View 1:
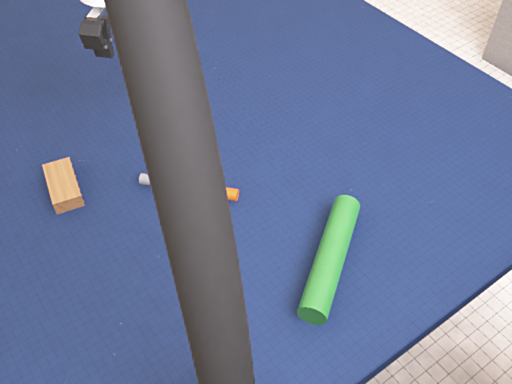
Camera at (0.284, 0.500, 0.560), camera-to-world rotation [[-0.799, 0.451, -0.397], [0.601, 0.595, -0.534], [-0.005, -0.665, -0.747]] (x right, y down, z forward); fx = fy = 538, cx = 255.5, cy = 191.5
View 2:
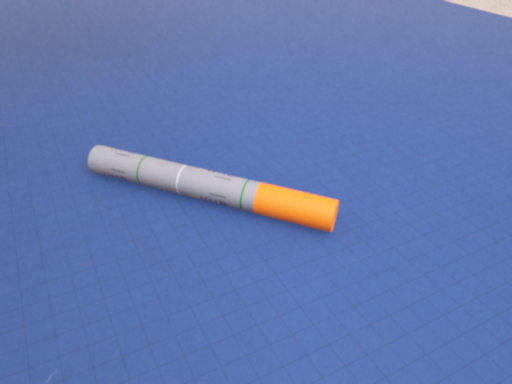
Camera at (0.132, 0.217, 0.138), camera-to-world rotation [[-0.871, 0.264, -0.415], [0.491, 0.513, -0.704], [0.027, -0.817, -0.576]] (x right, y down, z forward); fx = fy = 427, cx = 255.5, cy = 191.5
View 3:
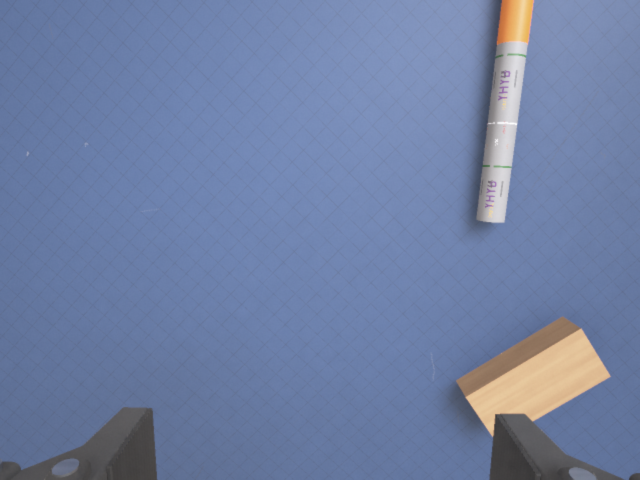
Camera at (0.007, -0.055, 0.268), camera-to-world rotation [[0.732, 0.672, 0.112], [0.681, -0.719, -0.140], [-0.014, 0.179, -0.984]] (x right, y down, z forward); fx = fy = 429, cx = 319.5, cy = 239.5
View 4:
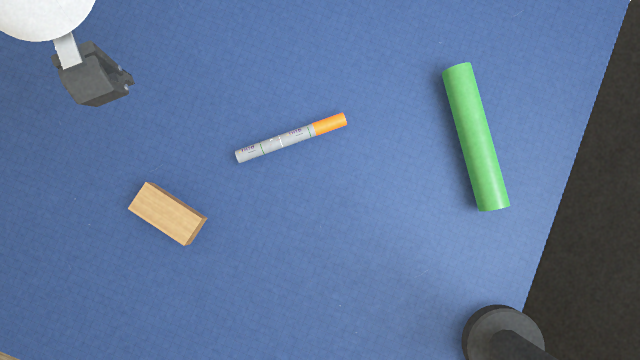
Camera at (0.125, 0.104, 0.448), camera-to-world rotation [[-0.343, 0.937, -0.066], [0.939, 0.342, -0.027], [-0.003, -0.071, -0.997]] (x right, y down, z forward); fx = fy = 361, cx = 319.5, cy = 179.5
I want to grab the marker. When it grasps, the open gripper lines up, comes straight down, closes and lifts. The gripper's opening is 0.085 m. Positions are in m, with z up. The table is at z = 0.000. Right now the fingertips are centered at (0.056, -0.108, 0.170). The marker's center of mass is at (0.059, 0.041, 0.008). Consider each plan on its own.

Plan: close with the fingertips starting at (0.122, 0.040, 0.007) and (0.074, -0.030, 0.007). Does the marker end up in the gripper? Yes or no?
Yes

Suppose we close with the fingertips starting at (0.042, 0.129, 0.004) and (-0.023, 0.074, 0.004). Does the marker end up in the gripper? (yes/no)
yes

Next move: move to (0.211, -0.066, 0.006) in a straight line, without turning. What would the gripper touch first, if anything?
The block

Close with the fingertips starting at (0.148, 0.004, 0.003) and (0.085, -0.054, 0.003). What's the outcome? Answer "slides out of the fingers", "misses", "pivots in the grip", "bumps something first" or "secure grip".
misses

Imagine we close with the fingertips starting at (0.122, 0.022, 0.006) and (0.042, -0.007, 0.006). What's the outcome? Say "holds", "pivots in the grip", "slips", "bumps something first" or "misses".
holds

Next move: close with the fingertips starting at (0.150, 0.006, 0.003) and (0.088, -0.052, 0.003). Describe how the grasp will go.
The fingers miss it, and close on air.

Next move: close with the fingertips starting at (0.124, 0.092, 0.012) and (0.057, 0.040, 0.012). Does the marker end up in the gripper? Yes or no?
No

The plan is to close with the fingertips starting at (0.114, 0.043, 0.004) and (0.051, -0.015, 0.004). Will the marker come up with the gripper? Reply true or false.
true

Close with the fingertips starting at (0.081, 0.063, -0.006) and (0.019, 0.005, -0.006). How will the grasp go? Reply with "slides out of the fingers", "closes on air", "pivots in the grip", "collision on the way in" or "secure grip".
collision on the way in
